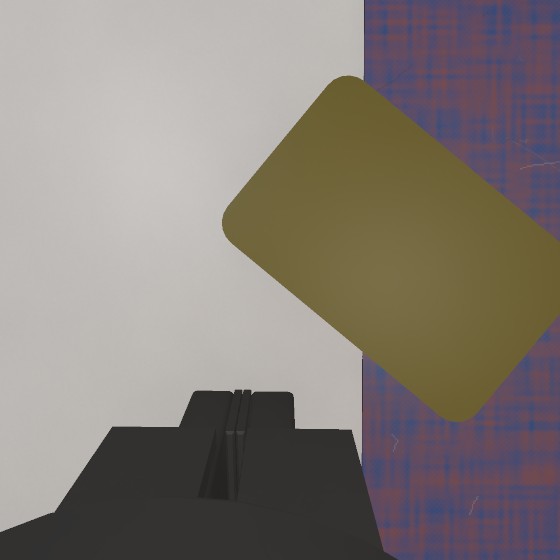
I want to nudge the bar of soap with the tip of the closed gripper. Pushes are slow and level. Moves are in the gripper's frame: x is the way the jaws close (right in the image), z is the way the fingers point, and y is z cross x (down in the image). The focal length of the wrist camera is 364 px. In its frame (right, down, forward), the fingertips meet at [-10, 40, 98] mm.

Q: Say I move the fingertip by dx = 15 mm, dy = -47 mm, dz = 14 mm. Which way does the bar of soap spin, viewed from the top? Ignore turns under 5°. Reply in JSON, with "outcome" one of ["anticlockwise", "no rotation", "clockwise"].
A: {"outcome": "clockwise"}
